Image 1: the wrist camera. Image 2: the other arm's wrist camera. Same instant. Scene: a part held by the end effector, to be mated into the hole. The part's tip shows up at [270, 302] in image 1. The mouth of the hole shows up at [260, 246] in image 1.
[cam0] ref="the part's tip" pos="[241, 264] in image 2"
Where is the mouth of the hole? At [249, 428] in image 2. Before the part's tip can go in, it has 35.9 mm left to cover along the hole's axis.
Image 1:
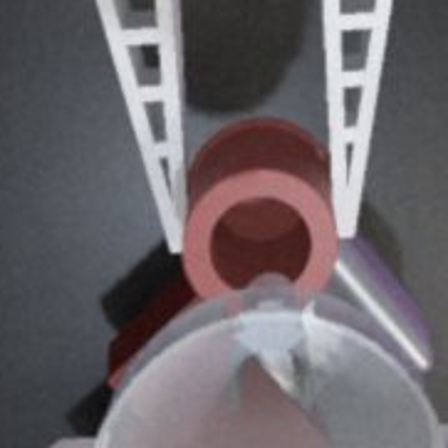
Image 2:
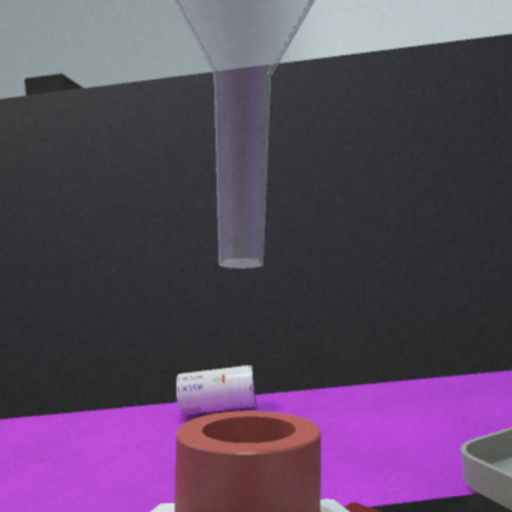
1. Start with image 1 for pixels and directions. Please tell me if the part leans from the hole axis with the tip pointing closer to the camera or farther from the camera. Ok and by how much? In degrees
10° farther

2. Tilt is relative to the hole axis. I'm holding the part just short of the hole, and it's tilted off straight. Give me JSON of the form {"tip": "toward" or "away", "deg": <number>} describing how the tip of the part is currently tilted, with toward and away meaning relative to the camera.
{"tip": "away", "deg": 10}

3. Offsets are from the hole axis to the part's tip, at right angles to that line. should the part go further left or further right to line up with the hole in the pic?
further left

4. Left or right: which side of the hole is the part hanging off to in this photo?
right

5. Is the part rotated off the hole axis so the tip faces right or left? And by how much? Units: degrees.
0°
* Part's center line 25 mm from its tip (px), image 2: [242, 146]
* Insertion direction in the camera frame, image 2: [-0.01, 1.00, -0.08]
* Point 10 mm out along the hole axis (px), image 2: [250, 382]
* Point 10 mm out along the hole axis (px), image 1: [260, 267]
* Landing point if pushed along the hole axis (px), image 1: [270, 220]
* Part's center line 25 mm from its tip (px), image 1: [270, 351]

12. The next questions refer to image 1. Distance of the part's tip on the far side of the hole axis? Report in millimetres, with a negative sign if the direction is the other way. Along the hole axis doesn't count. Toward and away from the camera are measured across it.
-5
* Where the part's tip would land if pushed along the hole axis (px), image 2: [238, 435]

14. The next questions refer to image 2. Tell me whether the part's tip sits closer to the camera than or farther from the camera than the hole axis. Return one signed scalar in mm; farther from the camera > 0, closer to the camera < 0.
-5
